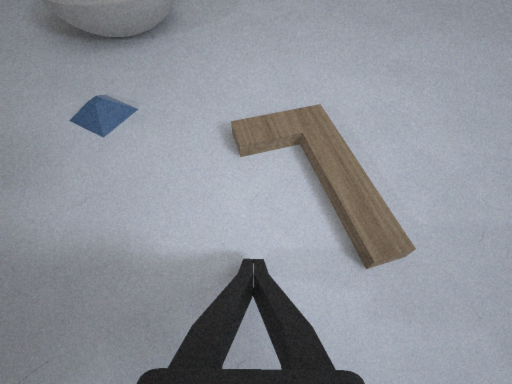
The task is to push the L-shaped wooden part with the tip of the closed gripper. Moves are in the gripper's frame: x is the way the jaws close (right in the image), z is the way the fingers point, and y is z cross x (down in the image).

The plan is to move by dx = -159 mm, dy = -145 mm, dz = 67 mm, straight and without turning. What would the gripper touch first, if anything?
Nothing

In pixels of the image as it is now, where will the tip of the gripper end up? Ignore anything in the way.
(40, 40)

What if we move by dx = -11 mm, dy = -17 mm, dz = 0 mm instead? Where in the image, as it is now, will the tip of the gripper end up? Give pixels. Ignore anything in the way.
(234, 240)

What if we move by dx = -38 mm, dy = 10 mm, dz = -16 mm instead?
(180, 299)
